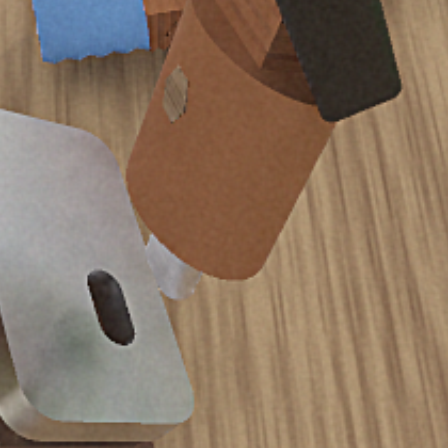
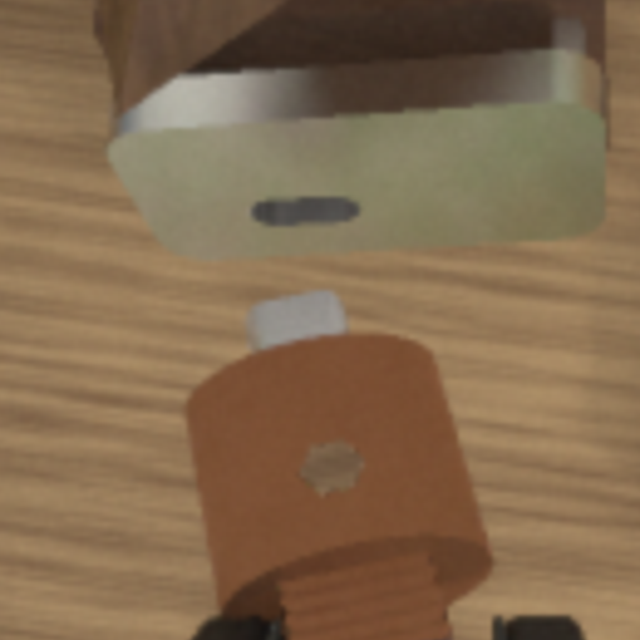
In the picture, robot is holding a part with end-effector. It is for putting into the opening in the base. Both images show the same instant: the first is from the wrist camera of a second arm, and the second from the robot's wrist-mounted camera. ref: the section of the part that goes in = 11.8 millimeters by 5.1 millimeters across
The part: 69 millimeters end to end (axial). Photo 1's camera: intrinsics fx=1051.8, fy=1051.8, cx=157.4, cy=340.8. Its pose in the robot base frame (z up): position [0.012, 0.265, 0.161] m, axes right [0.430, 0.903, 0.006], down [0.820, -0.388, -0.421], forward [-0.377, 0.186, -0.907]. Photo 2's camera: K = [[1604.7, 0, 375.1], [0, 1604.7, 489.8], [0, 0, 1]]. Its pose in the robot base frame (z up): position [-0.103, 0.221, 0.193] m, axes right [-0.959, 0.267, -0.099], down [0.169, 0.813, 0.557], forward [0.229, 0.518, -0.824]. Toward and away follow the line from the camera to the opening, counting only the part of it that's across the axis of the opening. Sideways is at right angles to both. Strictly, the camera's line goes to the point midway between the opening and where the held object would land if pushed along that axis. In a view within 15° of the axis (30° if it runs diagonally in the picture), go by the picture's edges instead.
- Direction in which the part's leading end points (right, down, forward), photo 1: [-0.31, 0.69, 0.65]

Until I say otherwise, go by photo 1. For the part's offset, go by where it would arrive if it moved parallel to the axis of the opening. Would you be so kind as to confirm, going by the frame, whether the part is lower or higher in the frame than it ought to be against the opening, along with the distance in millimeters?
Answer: Lower, 1.7 mm

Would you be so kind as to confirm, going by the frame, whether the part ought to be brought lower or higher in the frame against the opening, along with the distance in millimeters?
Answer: Higher, 1.7 mm
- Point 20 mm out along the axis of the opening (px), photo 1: x=192, y=235

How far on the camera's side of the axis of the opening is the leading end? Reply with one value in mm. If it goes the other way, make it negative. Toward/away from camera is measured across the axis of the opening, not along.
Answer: -0.1
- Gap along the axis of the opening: 12.3 mm

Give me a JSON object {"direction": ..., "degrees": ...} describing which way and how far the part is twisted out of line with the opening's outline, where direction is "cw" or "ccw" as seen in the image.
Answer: {"direction": "cw", "degrees": 6}

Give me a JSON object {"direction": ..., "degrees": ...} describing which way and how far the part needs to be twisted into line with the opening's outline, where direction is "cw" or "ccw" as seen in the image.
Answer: {"direction": "ccw", "degrees": 6}
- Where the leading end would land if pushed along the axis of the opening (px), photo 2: x=295, y=216
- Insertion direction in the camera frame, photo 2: [0.01, -0.95, 0.30]
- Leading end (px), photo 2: x=292, y=309

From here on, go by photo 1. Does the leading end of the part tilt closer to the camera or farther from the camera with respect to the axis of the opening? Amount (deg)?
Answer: 4° farther

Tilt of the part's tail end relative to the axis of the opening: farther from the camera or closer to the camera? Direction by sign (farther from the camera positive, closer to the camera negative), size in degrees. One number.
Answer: -4
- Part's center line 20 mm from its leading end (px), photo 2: x=323, y=444
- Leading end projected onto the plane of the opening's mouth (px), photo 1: x=118, y=315

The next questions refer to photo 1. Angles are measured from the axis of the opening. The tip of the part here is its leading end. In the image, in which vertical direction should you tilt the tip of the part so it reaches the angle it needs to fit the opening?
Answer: Up

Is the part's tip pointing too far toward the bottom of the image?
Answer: Yes
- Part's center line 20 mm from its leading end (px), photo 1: x=215, y=163
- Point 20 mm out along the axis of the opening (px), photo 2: x=301, y=366
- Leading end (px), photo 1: x=167, y=273
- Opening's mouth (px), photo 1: x=111, y=307
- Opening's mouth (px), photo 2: x=304, y=211

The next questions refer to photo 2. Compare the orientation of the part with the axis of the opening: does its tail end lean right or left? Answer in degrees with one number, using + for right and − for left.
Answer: 11
